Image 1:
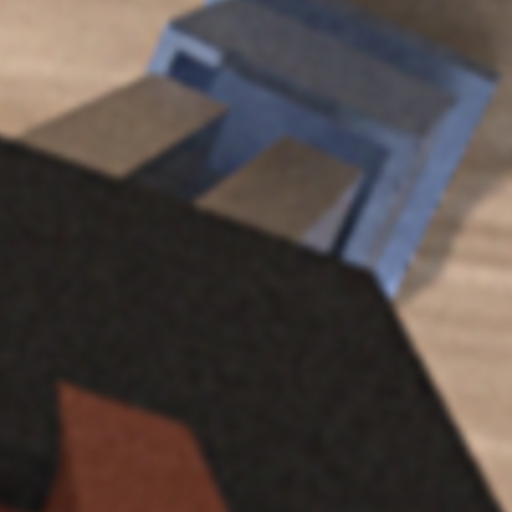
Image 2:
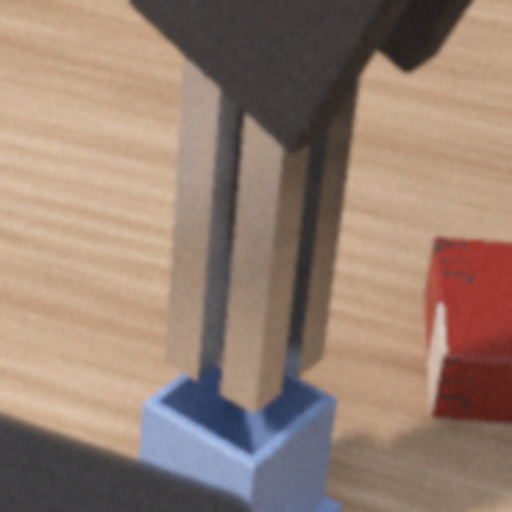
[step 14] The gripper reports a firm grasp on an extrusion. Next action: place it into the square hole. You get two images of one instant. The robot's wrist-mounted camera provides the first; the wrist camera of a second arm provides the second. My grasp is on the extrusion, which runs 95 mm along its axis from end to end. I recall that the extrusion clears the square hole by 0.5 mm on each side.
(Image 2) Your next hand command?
It's lined up and straight, so push it straight in.
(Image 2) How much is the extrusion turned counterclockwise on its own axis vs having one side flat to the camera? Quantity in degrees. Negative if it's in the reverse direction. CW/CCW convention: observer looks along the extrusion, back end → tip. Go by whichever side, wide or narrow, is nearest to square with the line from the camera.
-34
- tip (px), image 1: [211, 224]
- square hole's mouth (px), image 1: [235, 204]
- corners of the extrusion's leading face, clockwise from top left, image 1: [153, 70], [365, 171], [269, 375], [67, 273]
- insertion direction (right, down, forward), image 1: [0.31, -0.21, 0.93]
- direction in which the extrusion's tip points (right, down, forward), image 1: [0.31, -0.21, 0.93]
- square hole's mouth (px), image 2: [240, 398]
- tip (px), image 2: [244, 360]
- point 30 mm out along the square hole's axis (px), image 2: [257, 219]
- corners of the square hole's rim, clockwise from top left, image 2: [156, 401], [230, 345], [323, 396], [251, 456]
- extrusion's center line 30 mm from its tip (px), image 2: [262, 174]
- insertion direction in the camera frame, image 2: [0.01, 0.77, 0.64]
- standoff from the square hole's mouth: 6.9 mm
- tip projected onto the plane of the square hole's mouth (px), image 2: [240, 398]
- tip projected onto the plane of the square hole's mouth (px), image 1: [235, 204]
